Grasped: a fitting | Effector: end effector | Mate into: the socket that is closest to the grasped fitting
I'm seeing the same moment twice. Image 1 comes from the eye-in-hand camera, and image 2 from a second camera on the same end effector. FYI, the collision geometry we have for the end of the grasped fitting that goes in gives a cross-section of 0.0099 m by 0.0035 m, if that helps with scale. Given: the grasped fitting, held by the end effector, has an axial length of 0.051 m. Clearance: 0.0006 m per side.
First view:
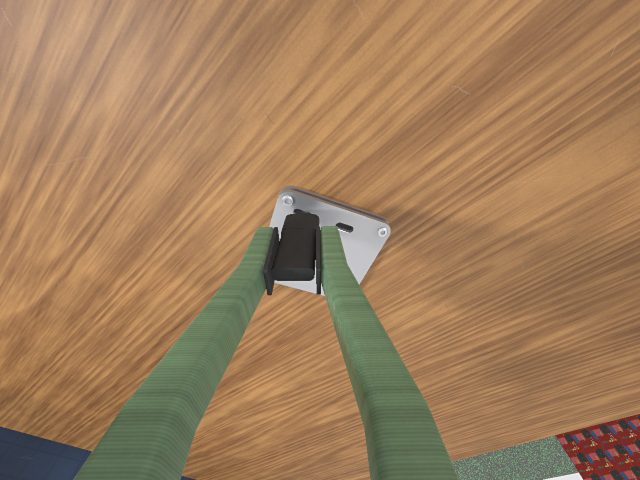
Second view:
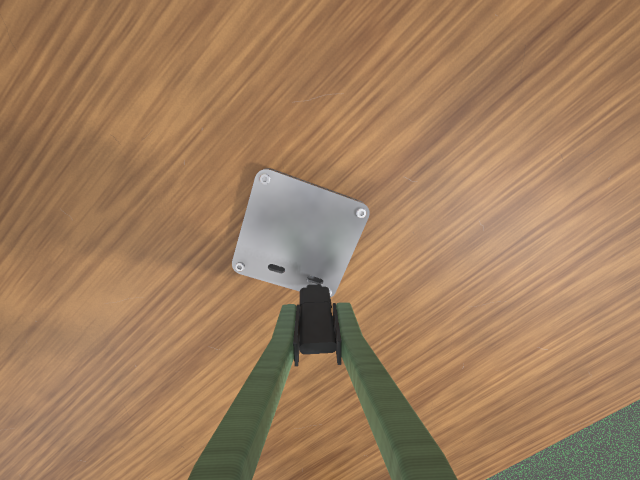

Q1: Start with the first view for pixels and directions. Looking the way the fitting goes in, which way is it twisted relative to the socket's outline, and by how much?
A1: Counterclockwise, 21°
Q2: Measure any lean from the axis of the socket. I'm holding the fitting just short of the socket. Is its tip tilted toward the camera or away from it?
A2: Away from the camera.
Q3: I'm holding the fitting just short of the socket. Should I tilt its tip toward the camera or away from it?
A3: Toward the camera.
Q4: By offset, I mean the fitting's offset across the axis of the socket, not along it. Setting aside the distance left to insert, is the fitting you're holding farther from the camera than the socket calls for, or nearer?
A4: Nearer
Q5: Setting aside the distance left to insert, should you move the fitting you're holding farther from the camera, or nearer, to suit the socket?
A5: Farther
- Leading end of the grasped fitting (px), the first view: (303, 215)
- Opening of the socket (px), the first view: (302, 214)
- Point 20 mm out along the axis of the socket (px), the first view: (300, 232)
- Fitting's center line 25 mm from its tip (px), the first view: (299, 238)
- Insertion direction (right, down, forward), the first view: [0.01, -0.56, 0.83]
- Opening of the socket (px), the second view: (315, 280)
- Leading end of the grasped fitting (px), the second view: (314, 286)
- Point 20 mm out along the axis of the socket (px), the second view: (316, 297)
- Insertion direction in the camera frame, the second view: [-0.04, -0.35, 0.94]
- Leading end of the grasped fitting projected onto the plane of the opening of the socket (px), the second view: (314, 283)
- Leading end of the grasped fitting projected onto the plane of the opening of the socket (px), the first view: (303, 211)
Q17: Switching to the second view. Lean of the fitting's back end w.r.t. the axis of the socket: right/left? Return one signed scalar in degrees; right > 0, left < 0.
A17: +1
